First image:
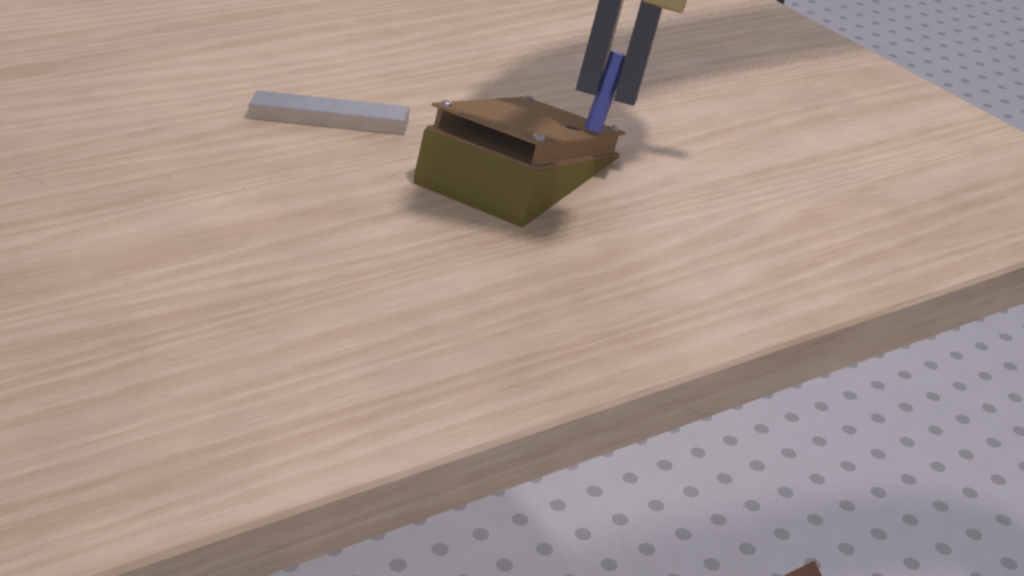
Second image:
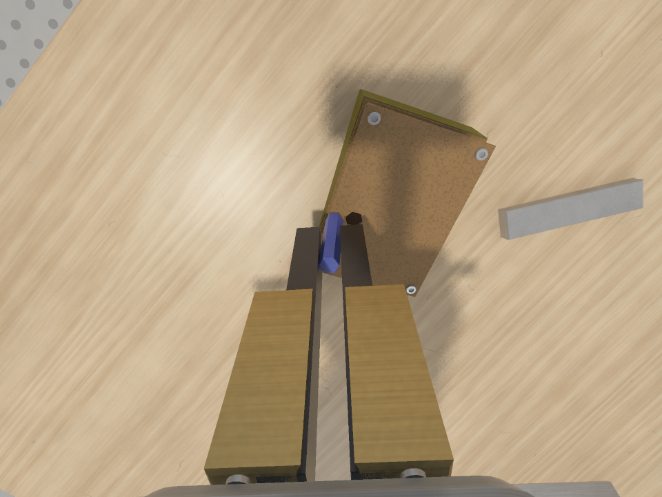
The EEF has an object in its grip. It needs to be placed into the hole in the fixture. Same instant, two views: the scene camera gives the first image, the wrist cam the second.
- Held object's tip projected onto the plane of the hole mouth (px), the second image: (334, 218)
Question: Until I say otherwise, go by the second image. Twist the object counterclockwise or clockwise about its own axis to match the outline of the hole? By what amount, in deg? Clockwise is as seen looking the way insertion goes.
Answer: Clockwise, 21 deg
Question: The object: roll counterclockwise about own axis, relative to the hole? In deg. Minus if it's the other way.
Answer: 21
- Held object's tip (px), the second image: (334, 220)
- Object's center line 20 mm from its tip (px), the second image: (332, 239)
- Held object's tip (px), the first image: (592, 130)
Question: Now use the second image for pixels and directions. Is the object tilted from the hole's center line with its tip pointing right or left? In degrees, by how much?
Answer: Right, 4 deg
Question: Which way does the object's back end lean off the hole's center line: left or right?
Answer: Left
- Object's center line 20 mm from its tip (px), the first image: (604, 94)
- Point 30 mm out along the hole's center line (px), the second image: (357, 247)
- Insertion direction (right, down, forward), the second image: [0.00, -0.51, 0.86]
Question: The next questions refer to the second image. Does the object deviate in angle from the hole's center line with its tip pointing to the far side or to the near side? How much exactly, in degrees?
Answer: Near side, 2 deg
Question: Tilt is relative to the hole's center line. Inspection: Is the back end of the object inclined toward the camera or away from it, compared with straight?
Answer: The back end is inclined 2° away from the camera.
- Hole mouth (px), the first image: (572, 128)
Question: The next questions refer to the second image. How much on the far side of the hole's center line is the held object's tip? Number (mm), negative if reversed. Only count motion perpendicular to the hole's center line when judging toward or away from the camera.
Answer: -2
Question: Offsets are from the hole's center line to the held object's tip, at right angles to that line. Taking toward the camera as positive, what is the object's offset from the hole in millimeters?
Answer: 2 mm
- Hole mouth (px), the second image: (354, 219)
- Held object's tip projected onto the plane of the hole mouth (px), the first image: (591, 133)
